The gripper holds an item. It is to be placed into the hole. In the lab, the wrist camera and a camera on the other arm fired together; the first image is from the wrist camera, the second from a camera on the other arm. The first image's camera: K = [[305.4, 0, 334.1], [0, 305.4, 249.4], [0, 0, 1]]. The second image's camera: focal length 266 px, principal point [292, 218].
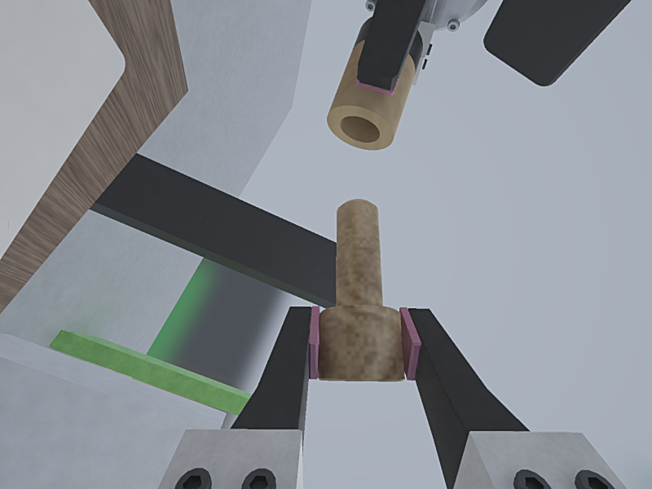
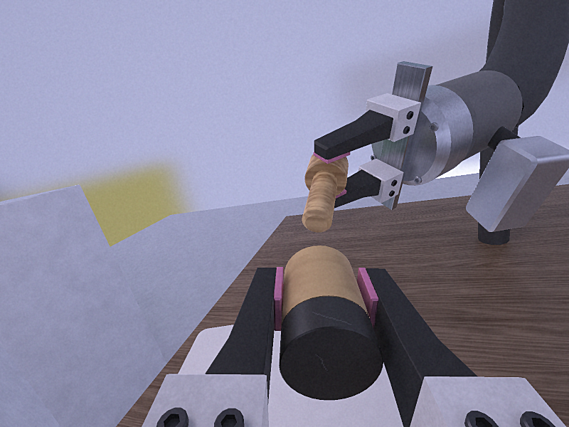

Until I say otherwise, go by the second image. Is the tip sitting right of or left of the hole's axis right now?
Right
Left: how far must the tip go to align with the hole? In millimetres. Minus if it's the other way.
2.5
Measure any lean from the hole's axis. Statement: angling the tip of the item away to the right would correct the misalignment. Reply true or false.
true
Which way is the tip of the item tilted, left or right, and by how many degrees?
Left, 14.6 degrees
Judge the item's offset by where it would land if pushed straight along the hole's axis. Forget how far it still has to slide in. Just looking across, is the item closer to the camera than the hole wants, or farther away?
closer
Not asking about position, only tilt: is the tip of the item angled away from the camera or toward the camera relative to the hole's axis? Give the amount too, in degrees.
Away, 16.3 degrees
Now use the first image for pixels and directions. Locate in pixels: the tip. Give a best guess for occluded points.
[357, 206]
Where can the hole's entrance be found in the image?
[359, 130]
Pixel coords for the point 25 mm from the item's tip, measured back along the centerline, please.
[358, 281]
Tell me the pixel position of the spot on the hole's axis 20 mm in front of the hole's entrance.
[341, 181]
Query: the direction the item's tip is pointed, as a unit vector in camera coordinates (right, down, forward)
[0.01, -0.92, 0.38]
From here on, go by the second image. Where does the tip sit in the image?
[316, 224]
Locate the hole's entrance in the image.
[318, 275]
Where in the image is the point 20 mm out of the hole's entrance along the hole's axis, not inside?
[314, 247]
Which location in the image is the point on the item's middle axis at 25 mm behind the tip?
[323, 191]
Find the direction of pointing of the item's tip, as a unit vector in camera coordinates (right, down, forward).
[-0.21, 0.65, -0.73]
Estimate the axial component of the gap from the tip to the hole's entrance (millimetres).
27.0 mm
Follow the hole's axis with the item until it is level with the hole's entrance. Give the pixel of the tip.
[322, 256]
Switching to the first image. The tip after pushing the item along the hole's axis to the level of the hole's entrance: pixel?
[382, 134]
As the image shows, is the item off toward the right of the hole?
Yes
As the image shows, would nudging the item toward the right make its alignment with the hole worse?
Yes
